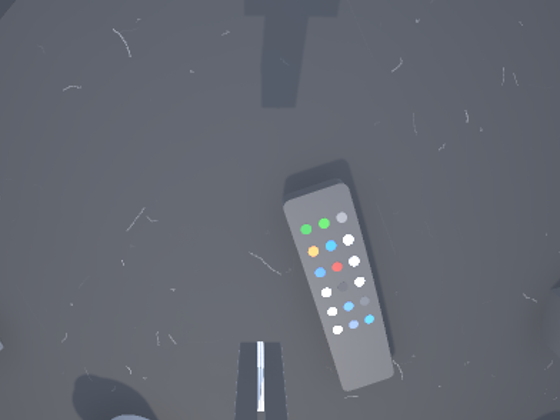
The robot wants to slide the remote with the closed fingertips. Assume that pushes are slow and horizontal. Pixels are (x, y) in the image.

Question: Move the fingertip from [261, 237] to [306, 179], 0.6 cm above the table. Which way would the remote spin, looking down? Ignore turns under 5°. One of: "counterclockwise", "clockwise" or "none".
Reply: clockwise
